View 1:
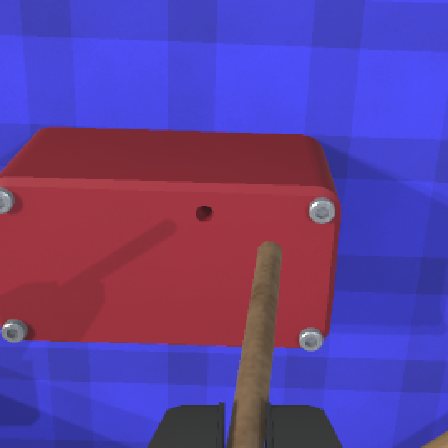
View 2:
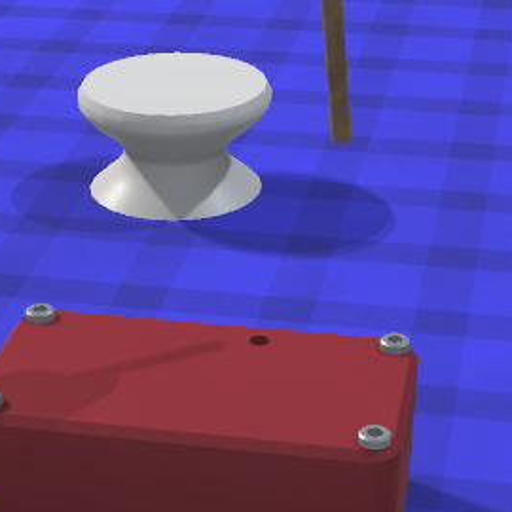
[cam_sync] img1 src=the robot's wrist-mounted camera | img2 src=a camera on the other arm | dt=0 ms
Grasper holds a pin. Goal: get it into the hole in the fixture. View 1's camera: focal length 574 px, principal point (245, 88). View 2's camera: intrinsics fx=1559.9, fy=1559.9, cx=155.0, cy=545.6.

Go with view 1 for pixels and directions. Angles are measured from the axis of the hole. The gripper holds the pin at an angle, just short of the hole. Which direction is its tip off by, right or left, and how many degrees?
Right, 7 degrees
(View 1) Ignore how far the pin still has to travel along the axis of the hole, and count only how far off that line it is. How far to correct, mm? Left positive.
13.9 mm
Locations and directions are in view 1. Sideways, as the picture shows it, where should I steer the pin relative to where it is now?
Further left
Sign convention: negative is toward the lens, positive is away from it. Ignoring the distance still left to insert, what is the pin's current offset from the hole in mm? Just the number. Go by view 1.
-16.7
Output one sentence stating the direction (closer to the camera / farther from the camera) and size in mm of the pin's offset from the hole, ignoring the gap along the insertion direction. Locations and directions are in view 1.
The pin is 16.7 mm closer to the camera.
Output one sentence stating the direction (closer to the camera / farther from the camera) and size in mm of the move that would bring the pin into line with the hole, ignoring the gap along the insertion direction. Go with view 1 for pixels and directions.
Move it 16.7 mm farther from the camera.
